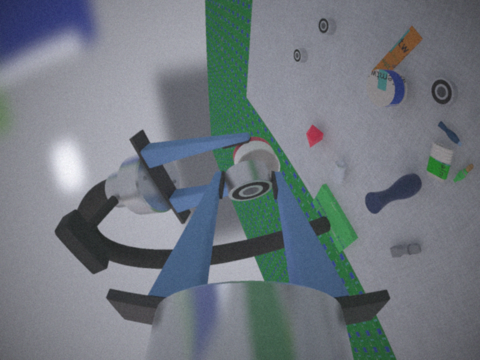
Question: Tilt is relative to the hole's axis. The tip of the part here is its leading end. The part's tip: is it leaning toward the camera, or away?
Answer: toward
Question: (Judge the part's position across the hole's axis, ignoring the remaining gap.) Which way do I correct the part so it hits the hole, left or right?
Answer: right
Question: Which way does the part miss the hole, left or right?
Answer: left
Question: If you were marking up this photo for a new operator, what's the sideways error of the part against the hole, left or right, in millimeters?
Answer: Left, 11 mm
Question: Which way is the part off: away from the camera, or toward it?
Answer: toward
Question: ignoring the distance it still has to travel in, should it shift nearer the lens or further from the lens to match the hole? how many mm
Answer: further from the lens, 7 mm
